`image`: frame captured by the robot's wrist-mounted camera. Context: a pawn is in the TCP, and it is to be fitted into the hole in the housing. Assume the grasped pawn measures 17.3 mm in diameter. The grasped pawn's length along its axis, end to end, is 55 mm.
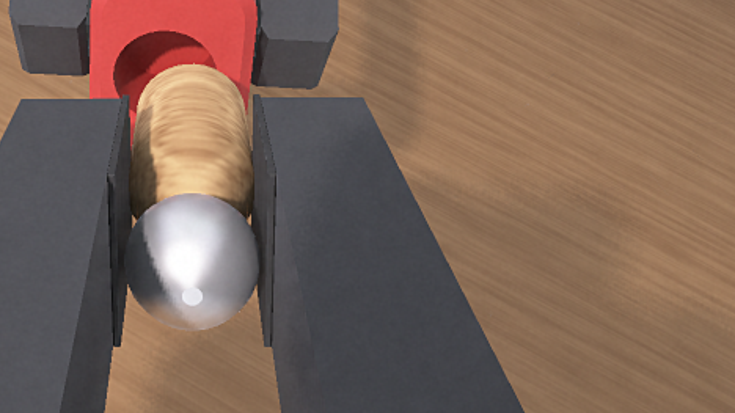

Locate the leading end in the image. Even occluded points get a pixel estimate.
(191, 114)

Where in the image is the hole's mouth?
(165, 77)

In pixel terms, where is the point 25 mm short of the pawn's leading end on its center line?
(191, 179)

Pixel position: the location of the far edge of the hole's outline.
(163, 121)

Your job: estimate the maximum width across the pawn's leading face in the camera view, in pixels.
102 px

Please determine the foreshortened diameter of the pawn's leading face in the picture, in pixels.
95 px

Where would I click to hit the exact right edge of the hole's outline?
(217, 79)

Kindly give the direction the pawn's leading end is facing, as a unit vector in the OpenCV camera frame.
[0.03, -0.35, 0.94]

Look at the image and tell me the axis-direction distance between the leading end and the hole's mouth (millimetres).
12 mm

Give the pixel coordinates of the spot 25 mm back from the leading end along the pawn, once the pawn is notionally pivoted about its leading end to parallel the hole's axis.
(189, 209)

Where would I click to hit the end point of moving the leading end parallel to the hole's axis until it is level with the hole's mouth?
(191, 77)

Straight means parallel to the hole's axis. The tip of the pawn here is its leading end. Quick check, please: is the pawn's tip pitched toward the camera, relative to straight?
No

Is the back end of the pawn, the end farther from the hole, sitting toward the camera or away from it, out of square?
Toward the camera

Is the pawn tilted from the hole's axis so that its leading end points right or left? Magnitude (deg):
0°
